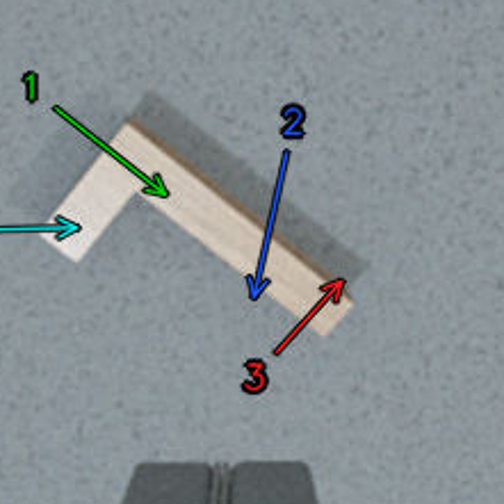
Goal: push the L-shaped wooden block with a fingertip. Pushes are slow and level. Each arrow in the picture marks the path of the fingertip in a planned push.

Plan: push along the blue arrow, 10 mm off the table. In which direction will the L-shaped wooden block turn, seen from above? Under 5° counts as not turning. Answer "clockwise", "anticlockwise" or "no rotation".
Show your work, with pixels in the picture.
The push goes from [286, 152] to [254, 296].
In the picture, it goes mostly down.
The center of mass is at [195, 221].
The push's line passes right of the center of mass.
Pushing down, right of the center of mass, turns it clockwise.
Answer: clockwise
